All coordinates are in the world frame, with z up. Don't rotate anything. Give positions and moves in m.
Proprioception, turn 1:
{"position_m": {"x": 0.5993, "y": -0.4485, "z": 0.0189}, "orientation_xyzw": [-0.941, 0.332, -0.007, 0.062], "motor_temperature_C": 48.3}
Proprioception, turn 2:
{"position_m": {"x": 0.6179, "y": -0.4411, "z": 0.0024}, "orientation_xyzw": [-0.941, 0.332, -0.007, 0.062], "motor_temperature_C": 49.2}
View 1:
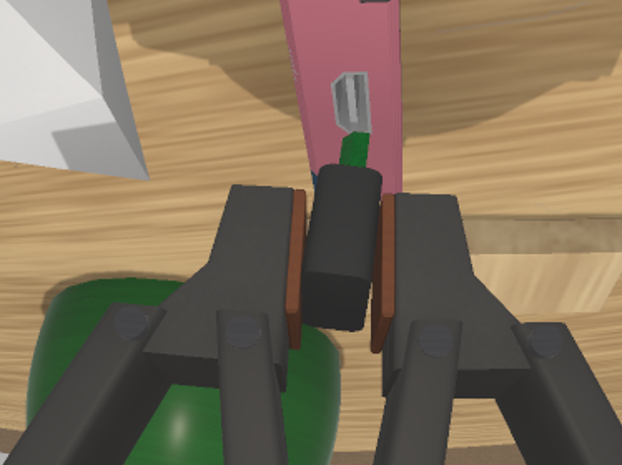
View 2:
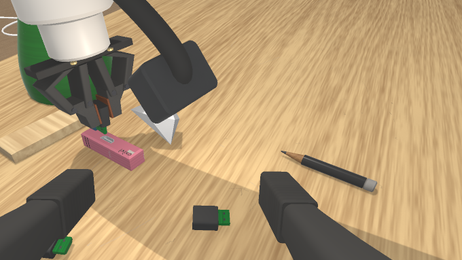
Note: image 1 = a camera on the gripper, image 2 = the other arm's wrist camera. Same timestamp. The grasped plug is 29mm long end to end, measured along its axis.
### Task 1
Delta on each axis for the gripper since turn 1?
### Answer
{"x": 0.0186, "y": 0.0074, "z": -0.0165}

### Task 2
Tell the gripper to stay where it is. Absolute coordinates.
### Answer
{"x": 0.6179, "y": -0.4411, "z": 0.0024}
